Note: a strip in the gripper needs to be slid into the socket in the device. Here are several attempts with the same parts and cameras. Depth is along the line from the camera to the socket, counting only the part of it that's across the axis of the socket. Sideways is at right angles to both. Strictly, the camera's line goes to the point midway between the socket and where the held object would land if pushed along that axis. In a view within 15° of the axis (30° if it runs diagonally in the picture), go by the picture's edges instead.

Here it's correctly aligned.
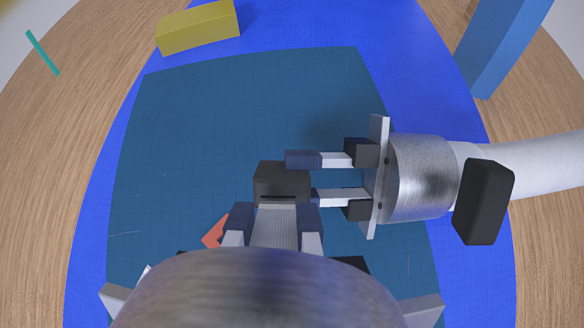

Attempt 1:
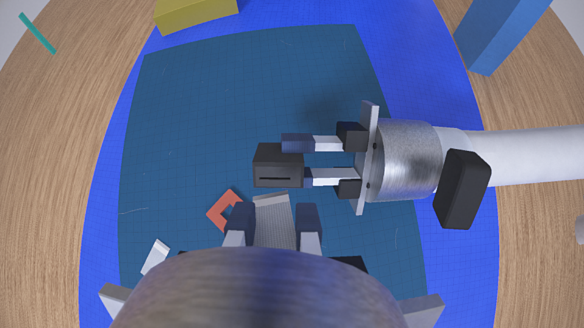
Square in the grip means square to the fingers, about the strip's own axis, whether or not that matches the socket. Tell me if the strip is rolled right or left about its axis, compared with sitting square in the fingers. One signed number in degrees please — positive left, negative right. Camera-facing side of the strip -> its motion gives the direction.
10
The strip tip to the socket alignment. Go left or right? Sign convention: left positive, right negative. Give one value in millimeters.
-1.8
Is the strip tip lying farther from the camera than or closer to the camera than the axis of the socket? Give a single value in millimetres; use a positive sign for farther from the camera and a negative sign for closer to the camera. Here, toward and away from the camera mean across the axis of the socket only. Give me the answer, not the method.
-4.8
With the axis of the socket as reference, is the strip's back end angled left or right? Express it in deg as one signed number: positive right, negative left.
7
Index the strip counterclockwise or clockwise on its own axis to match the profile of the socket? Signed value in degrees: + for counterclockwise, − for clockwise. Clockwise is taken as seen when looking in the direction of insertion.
-10
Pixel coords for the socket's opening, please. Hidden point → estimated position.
(274, 178)
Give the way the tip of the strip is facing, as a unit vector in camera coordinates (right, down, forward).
[-0.12, -0.49, 0.86]

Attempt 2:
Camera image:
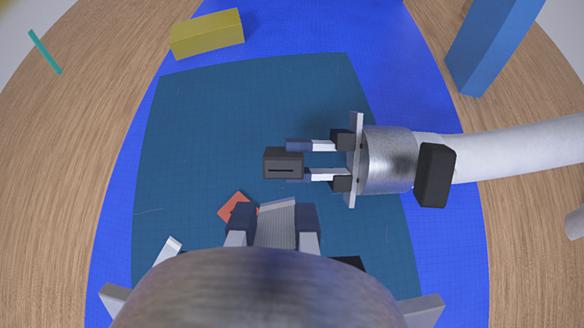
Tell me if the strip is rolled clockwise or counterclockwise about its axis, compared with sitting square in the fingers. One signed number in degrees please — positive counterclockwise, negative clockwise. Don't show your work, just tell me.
14
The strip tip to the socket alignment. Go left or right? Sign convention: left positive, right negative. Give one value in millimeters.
-0.6
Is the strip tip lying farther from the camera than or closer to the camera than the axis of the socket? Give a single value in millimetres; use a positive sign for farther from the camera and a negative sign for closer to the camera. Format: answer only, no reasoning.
-3.9
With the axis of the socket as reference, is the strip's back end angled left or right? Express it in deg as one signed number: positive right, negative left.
1
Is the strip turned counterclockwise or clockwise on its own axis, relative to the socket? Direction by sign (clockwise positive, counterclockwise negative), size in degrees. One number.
-14
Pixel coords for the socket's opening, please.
(280, 170)
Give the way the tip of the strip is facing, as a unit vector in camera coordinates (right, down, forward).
[-0.03, -0.31, 0.95]

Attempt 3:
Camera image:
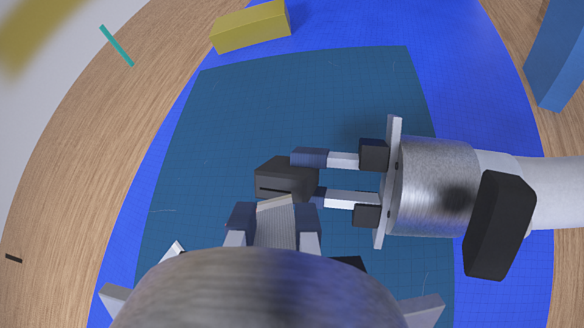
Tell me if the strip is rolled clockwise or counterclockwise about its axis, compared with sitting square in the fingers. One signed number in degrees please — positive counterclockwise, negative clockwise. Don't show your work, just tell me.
15
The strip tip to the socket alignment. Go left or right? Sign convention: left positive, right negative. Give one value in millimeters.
3.0
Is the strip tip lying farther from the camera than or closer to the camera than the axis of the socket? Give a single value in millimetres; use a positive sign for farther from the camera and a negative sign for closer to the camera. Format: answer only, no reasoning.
-3.2
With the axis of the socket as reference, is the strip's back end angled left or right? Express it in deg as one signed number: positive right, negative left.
19
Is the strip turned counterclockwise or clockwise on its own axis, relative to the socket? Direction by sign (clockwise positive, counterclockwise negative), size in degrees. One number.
-15
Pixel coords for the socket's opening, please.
(275, 190)
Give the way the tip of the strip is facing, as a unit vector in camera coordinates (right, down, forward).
[-0.06, -0.37, 0.93]
